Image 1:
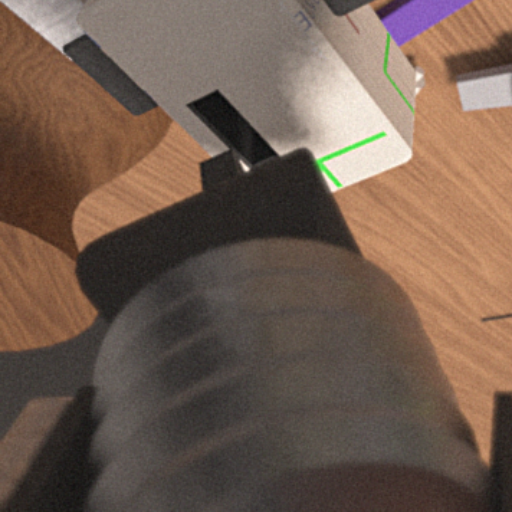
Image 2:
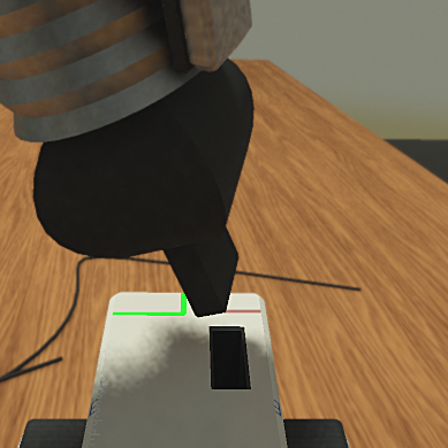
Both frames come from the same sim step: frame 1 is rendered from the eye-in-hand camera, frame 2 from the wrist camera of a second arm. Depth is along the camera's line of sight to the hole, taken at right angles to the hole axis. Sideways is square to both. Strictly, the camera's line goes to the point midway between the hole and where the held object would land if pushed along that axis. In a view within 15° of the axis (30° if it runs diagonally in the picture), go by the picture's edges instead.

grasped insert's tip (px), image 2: (219, 286)

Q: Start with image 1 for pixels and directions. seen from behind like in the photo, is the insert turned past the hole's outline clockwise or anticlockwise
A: clockwise

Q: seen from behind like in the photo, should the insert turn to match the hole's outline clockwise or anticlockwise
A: anticlockwise
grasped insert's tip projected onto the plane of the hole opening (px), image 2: (217, 346)
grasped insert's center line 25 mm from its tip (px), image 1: (257, 295)

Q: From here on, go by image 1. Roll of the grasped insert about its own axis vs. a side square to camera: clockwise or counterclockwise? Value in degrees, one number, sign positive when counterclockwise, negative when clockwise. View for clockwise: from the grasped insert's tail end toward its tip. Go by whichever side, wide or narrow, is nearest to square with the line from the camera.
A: +16.2

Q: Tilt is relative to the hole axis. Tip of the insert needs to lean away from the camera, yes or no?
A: No

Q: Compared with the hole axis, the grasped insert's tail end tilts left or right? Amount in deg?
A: 12.8° right

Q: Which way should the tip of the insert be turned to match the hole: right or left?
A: Right
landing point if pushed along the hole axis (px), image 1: (254, 138)
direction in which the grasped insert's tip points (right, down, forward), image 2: [0.37, 0.86, 0.36]

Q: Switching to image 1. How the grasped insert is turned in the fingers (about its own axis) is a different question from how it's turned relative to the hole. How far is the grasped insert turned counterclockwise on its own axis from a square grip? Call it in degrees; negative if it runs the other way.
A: +19.3
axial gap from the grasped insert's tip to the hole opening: 12.2 mm
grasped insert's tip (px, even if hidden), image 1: (237, 191)
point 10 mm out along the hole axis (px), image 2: (230, 306)
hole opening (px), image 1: (235, 131)
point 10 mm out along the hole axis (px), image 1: (220, 175)
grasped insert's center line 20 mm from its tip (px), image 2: (173, 188)
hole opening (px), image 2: (228, 355)

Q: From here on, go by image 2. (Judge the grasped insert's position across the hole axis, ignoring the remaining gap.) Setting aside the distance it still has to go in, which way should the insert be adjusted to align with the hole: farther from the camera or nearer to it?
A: Nearer

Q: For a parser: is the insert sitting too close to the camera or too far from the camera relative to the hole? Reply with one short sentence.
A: It is too far from the camera.
